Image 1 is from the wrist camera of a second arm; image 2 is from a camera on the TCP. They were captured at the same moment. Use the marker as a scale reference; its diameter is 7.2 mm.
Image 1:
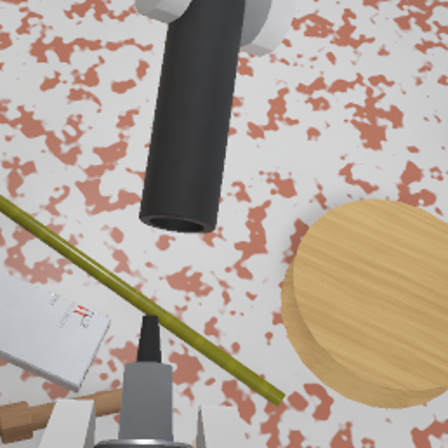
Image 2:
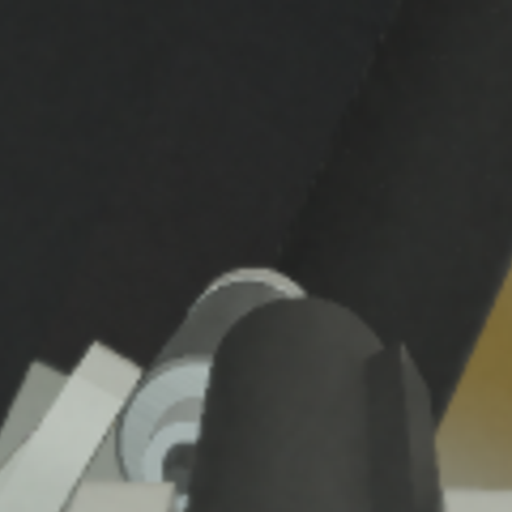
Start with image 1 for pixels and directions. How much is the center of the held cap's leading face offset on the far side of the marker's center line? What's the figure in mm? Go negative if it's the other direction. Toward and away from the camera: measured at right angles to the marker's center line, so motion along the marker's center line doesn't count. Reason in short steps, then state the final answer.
Leading end at (176, 224), marker at (150, 316)
Gap along the axis ≈ 17.5 mm
Pushed straight on, it lands at (173, 337)
Its miss has a component of 20.2 px to the far side
Scale that way ≈ 1.55 px/mm
Offset = 20.2 / 1.55 = 13.0 mm
Answer: 13.0
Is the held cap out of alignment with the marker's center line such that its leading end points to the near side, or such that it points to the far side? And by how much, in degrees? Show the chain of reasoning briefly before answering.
Leading end at (176, 224)
30 mm back along its center line: (202, 45)
If it were straight, that would be at (182, 52)
The difference has a component of 10.1 px to the near side
At about 2.94 px/mm, that's 10.1 / 2.94 = 3.4 mm
Its rear end leans asin(3.4 / 30) = 7° that way, so its leading end points to the far side
Answer: Far side, 7°
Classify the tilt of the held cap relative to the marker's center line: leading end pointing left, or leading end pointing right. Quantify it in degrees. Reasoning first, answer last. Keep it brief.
Leading end at (176, 224)
30 mm back along its center line: (202, 45)
If it were straight, that would be at (182, 52)
The difference has a component of 19.2 px right
At about 6.11 px/mm, that's 19.2 / 6.11 = 3.1 mm
Its rear end leans asin(3.1 / 30) = 6° that way, so its leading end points left
Answer: Left, 6°
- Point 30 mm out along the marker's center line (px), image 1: (159, 115)
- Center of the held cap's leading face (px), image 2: (300, 385)
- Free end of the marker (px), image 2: (177, 481)
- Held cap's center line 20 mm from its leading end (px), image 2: (294, 489)
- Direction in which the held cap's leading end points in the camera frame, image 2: [-0.04, -0.08, 1.00]
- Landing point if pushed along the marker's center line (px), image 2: (310, 349)
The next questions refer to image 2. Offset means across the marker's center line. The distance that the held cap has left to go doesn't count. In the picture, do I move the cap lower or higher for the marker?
Move it lower in the picture.
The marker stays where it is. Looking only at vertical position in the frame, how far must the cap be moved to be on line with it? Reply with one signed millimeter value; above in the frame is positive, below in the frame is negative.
-9.5 mm
